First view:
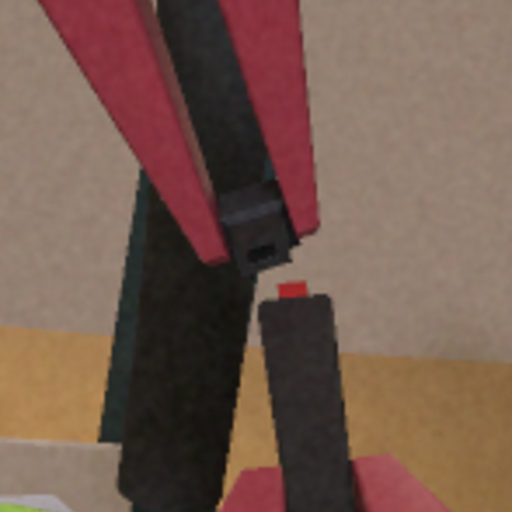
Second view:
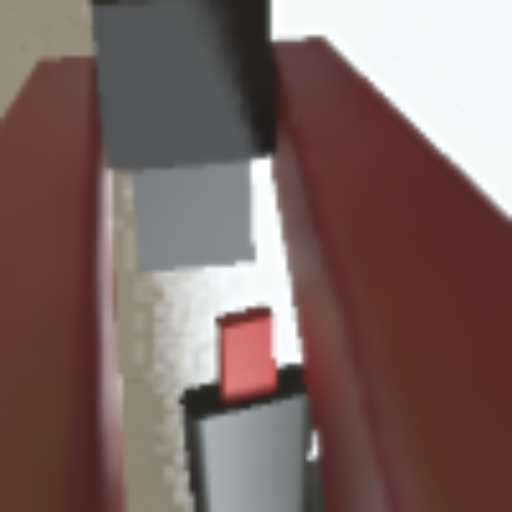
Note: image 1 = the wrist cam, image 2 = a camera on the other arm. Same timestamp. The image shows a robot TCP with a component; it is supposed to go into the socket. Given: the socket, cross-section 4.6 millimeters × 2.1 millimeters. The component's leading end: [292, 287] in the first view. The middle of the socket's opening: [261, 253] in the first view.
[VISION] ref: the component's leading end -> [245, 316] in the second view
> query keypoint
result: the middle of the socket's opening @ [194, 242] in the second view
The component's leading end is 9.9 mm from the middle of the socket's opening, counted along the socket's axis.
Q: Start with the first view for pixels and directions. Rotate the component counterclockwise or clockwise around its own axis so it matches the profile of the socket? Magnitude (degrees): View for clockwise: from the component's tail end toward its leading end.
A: Hard to tell from this view: probably between 2 degrees counterclockwise and 32 degrees counterclockwise. A closer look or another angle would help.
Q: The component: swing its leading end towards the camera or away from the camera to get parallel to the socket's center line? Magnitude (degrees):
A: away, 1 degree
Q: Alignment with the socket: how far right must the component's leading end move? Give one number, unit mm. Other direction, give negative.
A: -4
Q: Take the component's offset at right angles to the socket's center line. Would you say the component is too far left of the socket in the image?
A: No
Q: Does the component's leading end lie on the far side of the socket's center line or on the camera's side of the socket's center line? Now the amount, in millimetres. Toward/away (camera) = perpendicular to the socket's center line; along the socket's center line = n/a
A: far side, 2 mm
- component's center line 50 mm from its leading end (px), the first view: [315, 465]
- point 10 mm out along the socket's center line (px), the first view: [263, 277]
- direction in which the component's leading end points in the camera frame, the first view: [-0.04, -0.27, 0.96]
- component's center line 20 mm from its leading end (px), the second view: [250, 492]
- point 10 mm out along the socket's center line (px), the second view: [201, 347]
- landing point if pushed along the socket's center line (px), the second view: [240, 213]
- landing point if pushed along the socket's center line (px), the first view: [288, 263]
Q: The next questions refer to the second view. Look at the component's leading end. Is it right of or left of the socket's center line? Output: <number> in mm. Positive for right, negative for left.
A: 3
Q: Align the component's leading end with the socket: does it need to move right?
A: no
